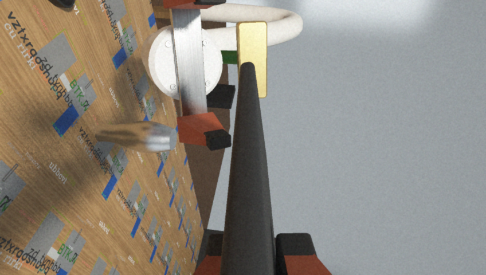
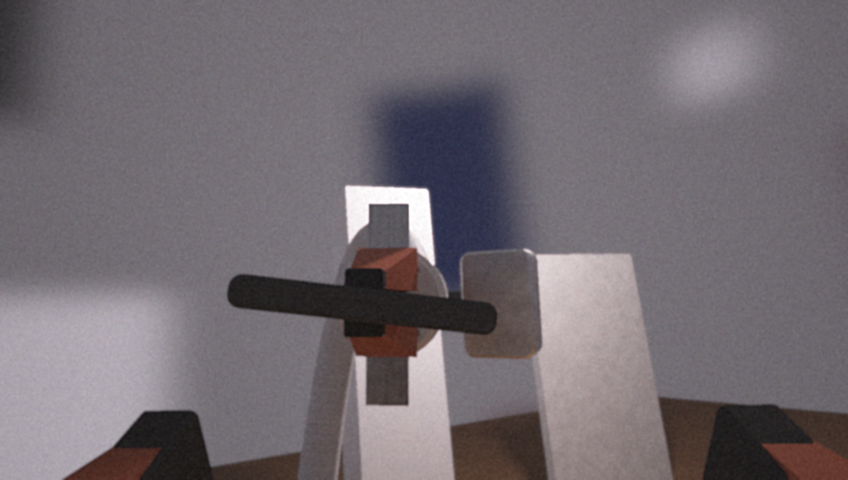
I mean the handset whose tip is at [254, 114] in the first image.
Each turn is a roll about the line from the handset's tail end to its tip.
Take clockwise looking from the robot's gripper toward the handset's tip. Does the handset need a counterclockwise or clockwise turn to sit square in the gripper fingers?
clockwise
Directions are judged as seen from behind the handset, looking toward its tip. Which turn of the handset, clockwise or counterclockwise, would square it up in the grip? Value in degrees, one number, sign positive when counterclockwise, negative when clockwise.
-7
